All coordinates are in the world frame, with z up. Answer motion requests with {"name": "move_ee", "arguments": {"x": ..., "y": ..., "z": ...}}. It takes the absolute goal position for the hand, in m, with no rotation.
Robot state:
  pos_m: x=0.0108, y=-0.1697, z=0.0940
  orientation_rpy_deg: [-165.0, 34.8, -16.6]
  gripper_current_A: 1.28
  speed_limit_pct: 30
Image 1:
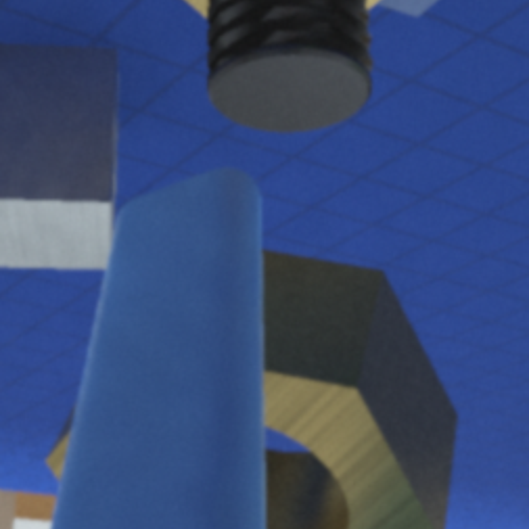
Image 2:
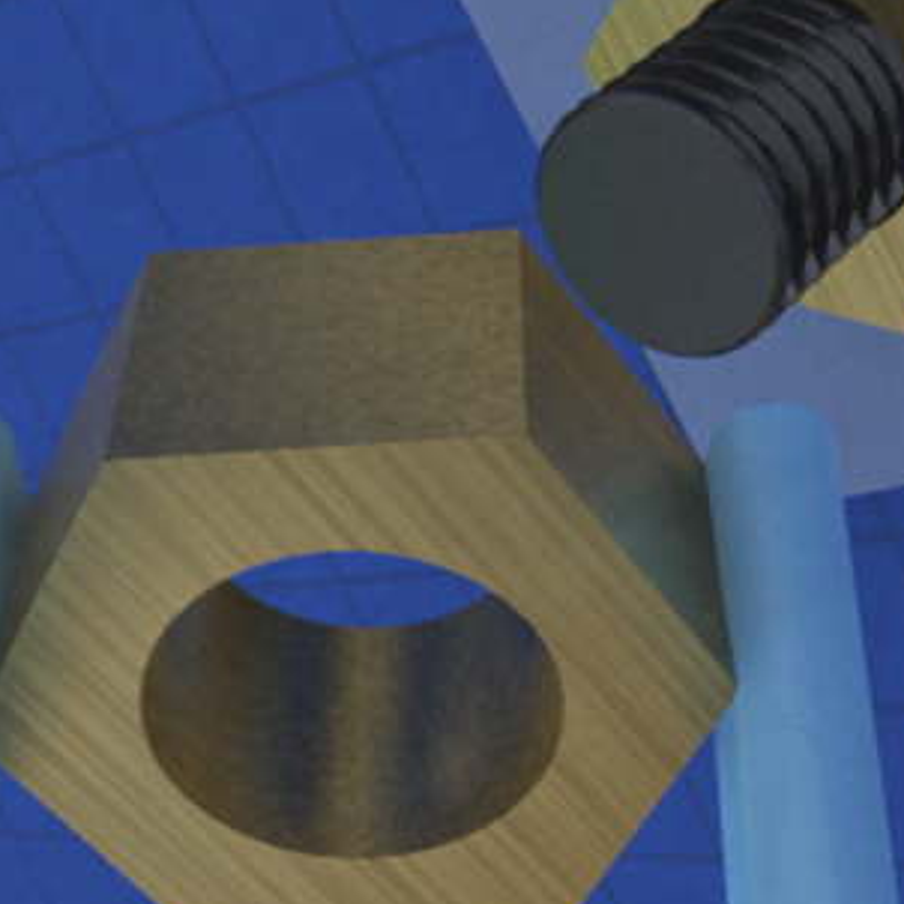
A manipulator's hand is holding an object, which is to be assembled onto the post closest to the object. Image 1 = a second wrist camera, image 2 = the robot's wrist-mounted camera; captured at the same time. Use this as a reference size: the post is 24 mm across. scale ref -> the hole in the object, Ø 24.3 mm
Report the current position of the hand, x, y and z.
x=0.0108, y=-0.1697, z=0.0940
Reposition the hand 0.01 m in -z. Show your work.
Now at x=0.0108, y=-0.1697, z=0.0940
Move by x=0.0000, y=0.0000, z=-0.0100
x: 0.0108 + 0.0000 = 0.0108
y: -0.1697 + 0.0000 = -0.1697
z: 0.0940 - 0.0100 = 0.0840
Answer: {"name": "move_ee", "arguments": {"x": 0.0108, "y": -0.1697, "z": 0.0840}}
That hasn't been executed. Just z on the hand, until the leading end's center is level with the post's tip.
{"name": "move_ee", "arguments": {"x": 0.0108, "y": -0.1697, "z": 0.0532}}
